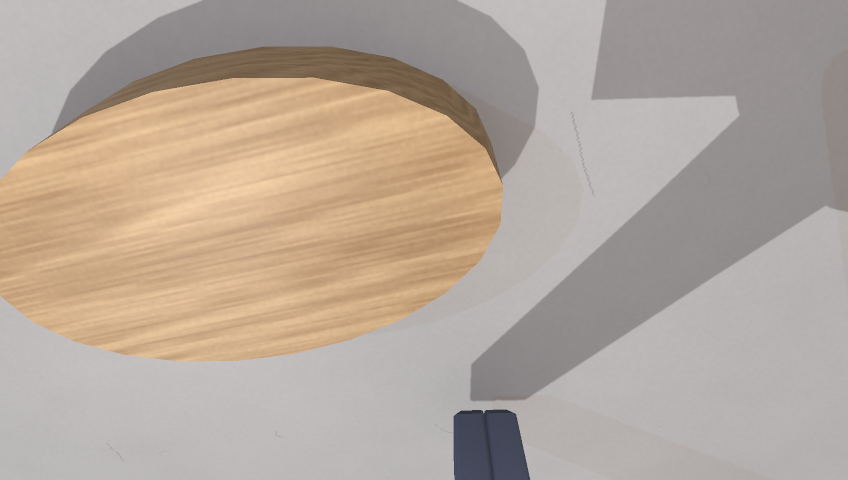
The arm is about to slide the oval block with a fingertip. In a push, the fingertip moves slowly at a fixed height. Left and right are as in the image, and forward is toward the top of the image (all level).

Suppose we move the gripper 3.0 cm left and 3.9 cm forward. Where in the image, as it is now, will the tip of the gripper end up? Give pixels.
(309, 272)

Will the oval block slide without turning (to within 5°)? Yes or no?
Yes
